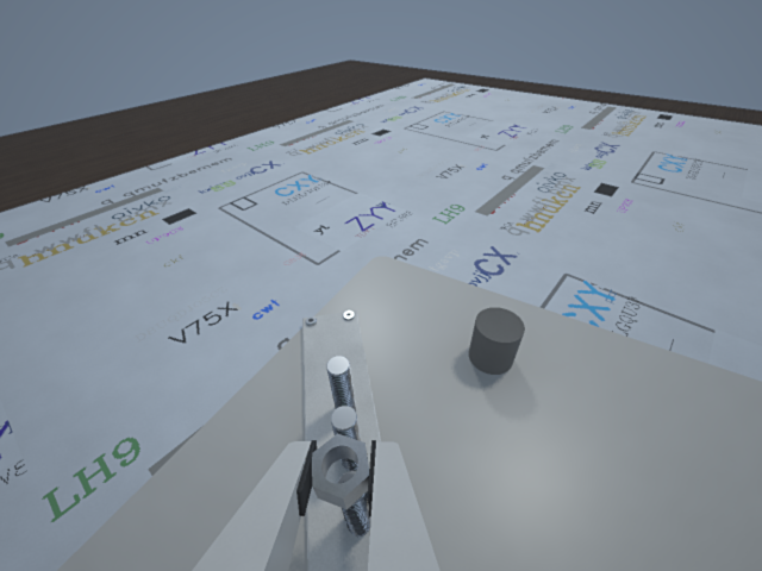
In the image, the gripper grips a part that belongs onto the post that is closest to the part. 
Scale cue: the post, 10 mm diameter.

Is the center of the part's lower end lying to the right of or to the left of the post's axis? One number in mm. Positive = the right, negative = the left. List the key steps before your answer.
Leading end at (343, 476), post at (351, 486)
Gap along the axis ≈ 7.8 mm
Pushed straight on, it lands at (346, 486)
Its miss has a component of 5.3 px to the left
Scale that way ≈ 3.25 px/mm
Offset = 5.3 / 3.25 = 1.6 mm
=> -1.6
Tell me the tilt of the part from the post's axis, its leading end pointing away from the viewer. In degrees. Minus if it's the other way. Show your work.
If it were straight, the part would be seen about 21° from end-on
It's seen about 24° from end-on
Its rear end leans 24 - 21 = 3° away from the viewer, so its leading end points toward the viewer
=> -3
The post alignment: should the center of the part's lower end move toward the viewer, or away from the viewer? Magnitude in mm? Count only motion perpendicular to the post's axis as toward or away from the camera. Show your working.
Leading end at (343, 476), post at (351, 486)
Gap along the axis ≈ 7.8 mm
Pushed straight on, it lands at (346, 486)
Its miss has a component of 2.1 px away from the viewer
Scale that way ≈ 3.34 px/mm
Offset = 2.1 / 3.34 = 0.6 mm
=> 0.6 mm toward
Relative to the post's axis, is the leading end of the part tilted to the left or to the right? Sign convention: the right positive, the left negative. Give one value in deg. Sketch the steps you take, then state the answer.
Leading end at (343, 476)
10 mm back along its center line: (339, 461)
If it were straight, that would be at (340, 462)
The difference has a component of 0.7 px to the left
At about 3.62 px/mm, that's 0.7 / 3.62 = 0.2 mm
Its rear end leans asin(0.2 / 10) = 1° that way, so its leading end points to the right
=> 1
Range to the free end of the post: 12.9 cm
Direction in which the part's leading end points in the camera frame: [0.06, 0.77, 0.63]
